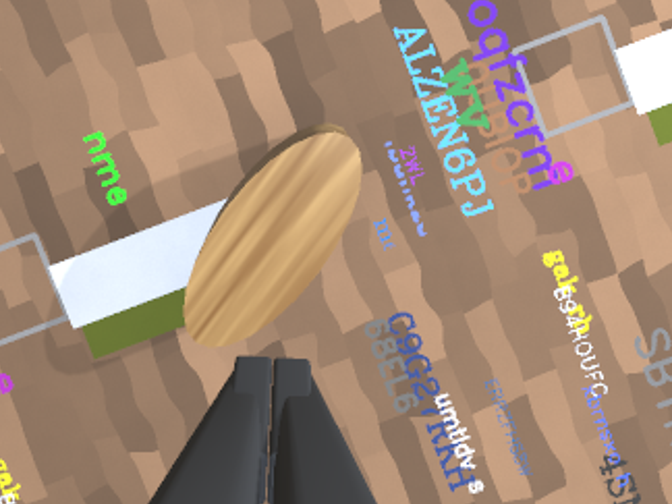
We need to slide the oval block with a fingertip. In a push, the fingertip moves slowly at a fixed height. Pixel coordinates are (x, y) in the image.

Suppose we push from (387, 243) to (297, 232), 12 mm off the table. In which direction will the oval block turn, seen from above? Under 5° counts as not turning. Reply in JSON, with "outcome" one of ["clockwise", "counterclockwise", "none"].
{"outcome": "none"}
